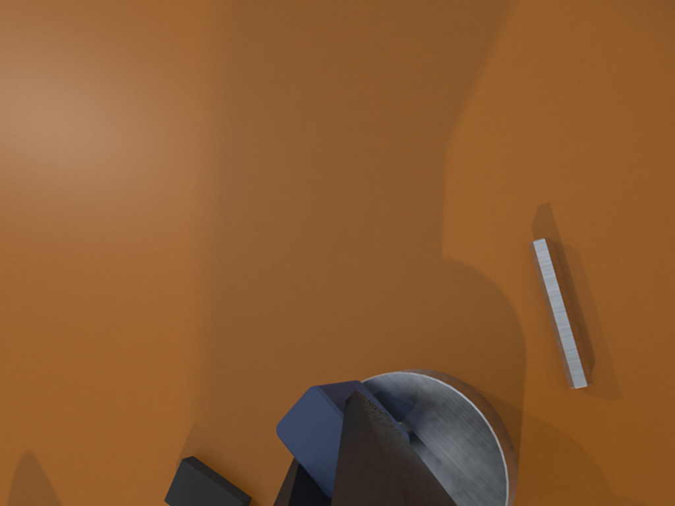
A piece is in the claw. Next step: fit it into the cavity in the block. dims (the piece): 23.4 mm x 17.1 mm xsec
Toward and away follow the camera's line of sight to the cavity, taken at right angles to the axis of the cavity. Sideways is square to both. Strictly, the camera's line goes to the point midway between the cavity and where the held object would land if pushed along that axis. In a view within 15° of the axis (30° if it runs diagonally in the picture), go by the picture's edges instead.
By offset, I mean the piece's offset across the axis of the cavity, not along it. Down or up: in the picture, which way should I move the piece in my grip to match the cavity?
down

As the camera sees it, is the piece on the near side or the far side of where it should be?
the far side

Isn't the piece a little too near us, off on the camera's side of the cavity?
No

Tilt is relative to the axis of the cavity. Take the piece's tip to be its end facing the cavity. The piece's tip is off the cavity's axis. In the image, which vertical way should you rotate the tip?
Up
